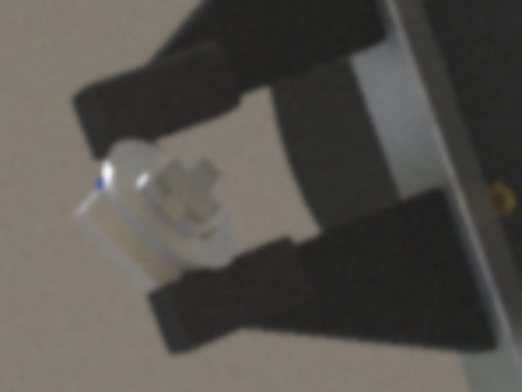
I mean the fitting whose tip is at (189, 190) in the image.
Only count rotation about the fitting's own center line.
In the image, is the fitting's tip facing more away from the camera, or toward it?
toward
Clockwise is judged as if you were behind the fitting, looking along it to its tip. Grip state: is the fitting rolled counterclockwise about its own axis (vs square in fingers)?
no
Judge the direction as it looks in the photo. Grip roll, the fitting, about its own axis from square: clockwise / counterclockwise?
counterclockwise
